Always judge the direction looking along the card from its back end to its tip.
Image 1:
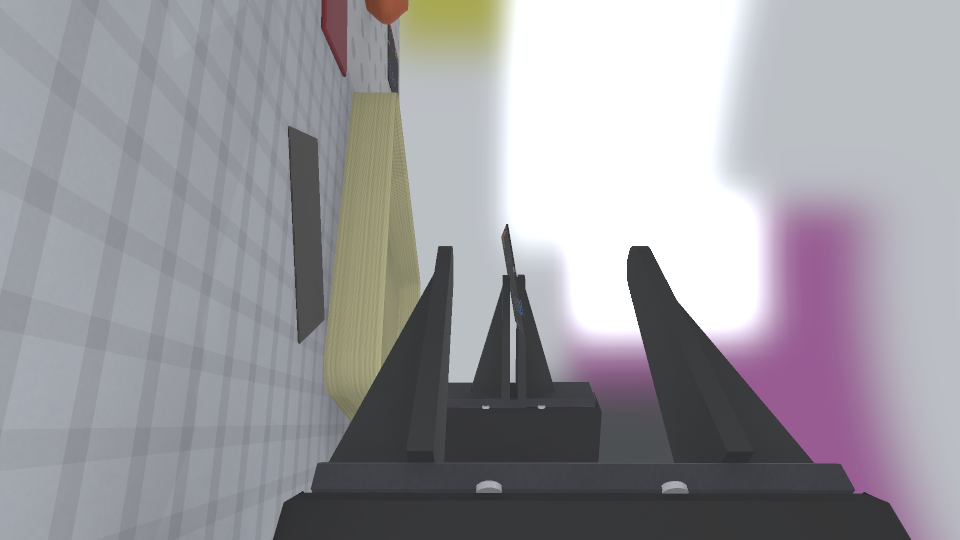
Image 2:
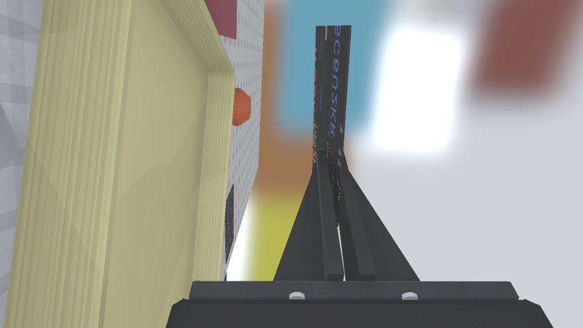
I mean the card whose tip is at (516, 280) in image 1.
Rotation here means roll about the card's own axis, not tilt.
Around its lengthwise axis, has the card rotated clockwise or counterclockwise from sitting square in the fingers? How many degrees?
Clockwise, 8.9°
